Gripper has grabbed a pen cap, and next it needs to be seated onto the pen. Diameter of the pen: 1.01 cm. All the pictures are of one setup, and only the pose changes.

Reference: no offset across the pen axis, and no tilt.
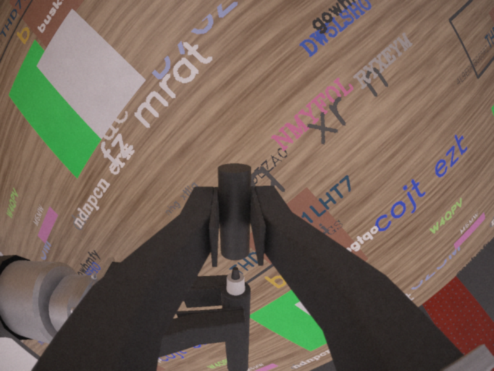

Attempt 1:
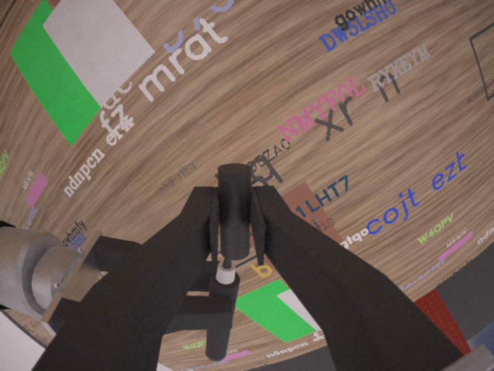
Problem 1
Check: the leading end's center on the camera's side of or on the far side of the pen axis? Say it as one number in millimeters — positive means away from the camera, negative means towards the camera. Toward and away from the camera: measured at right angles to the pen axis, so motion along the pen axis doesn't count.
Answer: -1.0
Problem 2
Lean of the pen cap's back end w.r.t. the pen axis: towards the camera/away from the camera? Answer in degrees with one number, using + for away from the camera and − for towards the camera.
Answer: 3.8
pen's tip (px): x=227, y=257
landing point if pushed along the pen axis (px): x=234, y=259

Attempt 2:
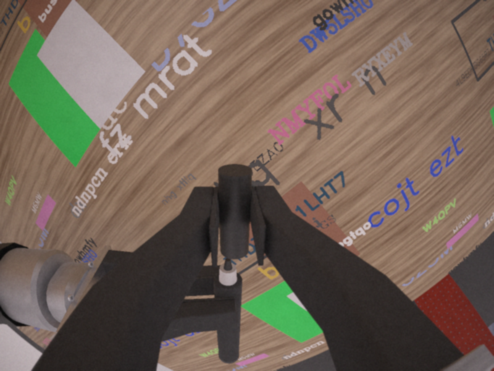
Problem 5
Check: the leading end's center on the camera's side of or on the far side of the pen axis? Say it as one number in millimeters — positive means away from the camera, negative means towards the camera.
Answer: -3.5
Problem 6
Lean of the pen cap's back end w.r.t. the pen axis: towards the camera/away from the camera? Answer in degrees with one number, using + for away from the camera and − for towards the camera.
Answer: -2.2
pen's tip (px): x=227, y=259
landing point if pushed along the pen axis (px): x=234, y=263

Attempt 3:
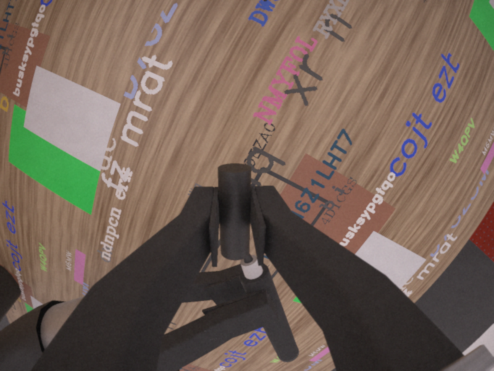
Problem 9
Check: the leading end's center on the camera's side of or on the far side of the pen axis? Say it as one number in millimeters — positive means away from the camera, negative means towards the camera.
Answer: -0.7
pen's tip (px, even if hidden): x=245, y=251
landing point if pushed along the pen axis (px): x=236, y=255

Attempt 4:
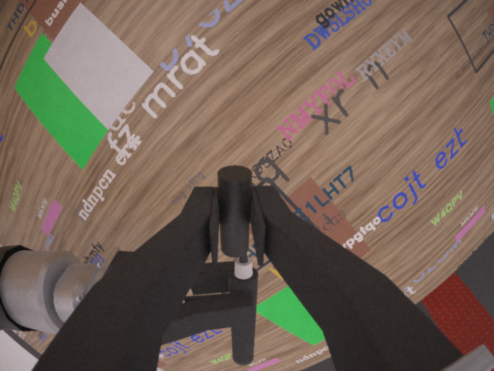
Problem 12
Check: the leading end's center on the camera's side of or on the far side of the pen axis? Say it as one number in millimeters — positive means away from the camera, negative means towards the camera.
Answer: -1.4
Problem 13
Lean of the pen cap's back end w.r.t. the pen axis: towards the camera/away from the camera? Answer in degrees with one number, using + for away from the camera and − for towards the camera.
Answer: -10.4
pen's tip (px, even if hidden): x=243, y=251
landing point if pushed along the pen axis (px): x=234, y=253

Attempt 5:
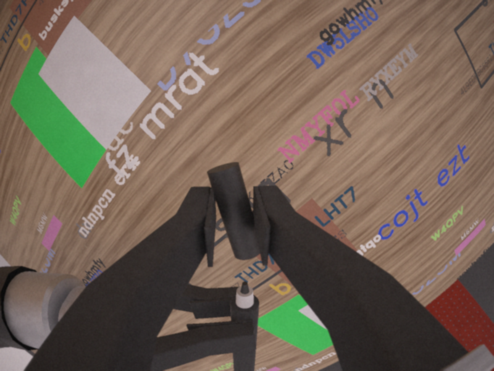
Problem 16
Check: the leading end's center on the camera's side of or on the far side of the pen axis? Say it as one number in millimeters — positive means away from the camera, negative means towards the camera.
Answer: 0.1
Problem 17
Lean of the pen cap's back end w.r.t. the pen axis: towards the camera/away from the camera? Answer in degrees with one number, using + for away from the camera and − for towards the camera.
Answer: 3.9
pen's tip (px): x=244, y=283
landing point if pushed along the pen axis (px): x=247, y=283

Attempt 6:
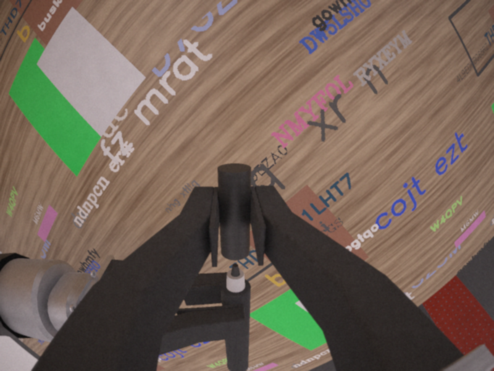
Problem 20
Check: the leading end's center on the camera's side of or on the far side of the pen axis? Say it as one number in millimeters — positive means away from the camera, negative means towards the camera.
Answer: -0.2
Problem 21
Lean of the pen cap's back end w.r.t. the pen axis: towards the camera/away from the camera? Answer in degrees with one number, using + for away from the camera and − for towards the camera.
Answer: 0.0
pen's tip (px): x=235, y=265
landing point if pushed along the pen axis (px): x=235, y=265

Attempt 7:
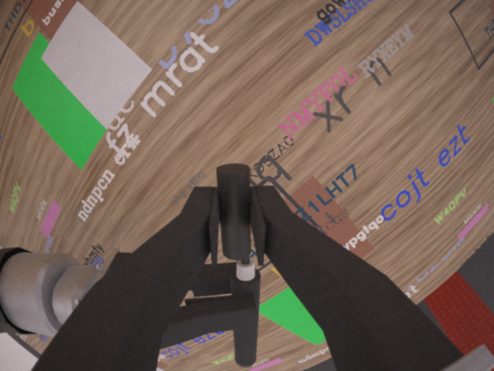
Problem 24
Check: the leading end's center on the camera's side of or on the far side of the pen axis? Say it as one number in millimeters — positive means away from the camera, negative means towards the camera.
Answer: -2.4
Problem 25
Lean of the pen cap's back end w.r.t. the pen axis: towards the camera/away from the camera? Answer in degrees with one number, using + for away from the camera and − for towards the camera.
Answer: -0.8
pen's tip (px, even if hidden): x=245, y=252
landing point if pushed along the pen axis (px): x=237, y=255
